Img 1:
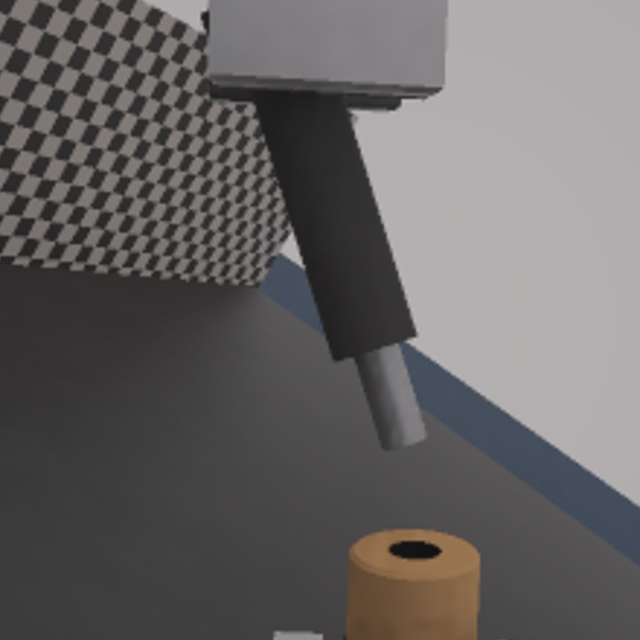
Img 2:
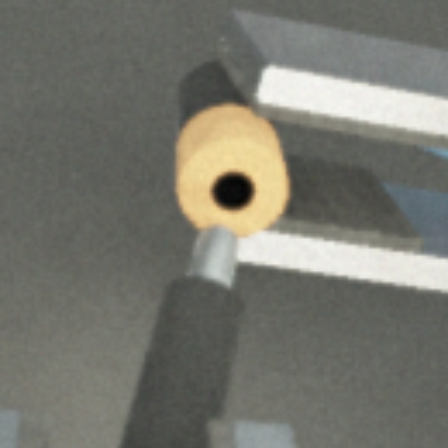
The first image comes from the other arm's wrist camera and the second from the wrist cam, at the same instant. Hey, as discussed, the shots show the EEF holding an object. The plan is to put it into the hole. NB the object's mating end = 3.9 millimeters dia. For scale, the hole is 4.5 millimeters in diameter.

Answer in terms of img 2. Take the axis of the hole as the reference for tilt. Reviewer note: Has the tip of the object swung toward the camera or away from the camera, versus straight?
The tip has swung 16° toward the camera.
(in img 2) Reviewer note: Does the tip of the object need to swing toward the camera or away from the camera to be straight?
The tip needs to swing 16° away from the camera.
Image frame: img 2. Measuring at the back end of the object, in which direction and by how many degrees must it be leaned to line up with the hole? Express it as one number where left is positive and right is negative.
-14°
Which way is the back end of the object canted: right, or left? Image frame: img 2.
It's canted left.
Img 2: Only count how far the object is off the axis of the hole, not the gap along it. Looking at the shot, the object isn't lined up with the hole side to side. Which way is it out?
Left
